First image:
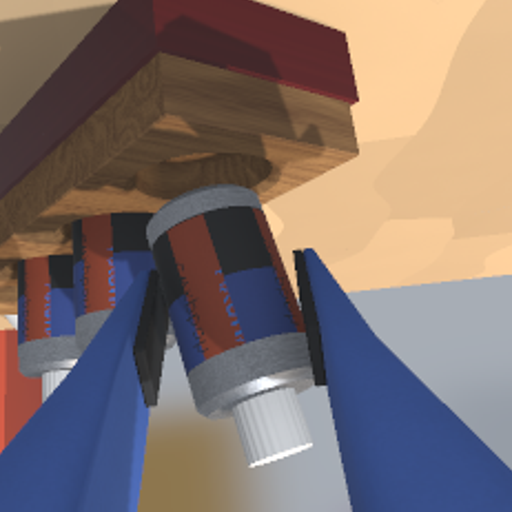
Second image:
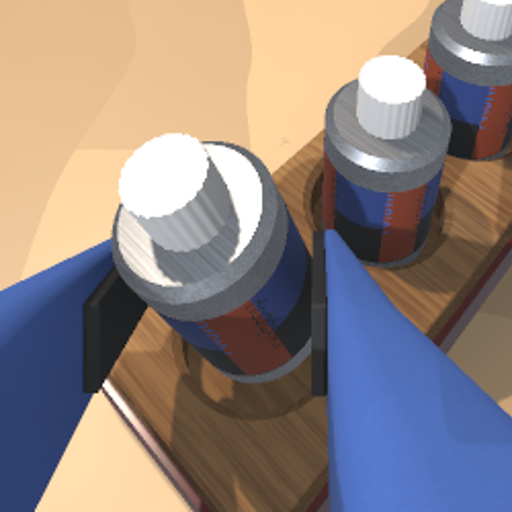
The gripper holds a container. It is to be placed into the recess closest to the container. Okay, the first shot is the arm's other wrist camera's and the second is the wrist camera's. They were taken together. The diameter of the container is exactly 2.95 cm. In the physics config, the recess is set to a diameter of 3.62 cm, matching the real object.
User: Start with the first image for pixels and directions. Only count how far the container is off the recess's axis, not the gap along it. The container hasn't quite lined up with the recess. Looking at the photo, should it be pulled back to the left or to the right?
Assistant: It should be pulled back to the right.
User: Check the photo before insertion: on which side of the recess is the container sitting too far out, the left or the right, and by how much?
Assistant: The left, 1.3 mm
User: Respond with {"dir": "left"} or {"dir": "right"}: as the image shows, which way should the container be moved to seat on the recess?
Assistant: {"dir": "right"}
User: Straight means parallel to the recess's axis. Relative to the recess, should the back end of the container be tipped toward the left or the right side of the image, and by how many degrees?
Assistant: Toward the left side, 11 degrees
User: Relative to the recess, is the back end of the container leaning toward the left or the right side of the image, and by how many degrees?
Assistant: Toward the right side, 11 degrees
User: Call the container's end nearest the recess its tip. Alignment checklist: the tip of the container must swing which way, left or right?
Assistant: right
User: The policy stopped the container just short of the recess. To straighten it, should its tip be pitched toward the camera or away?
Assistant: Its tip should be pitched toward the camera.
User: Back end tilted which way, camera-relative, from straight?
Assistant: Toward the camera.
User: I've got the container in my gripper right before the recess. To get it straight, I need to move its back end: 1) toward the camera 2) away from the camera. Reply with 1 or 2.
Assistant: 2
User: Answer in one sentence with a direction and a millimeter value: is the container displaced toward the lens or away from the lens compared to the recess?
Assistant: It is displaced 0.8 mm toward the lens.
